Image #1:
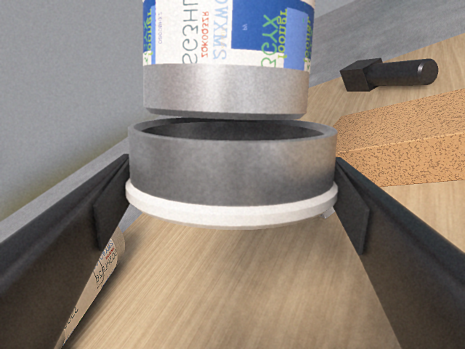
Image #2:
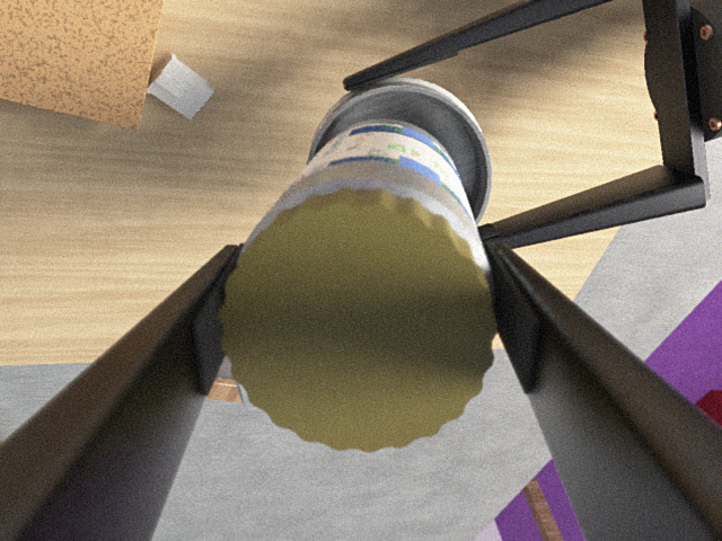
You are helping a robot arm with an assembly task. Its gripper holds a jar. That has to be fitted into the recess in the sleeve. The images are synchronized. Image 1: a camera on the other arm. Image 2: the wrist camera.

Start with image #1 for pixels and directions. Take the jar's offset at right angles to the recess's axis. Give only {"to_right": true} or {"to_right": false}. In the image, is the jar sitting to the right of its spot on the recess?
{"to_right": false}
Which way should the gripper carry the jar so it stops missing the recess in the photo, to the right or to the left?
It should carry it to the right.
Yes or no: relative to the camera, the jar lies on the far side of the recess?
Yes
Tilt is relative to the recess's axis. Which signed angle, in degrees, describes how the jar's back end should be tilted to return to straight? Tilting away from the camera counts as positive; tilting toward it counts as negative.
-2.4°
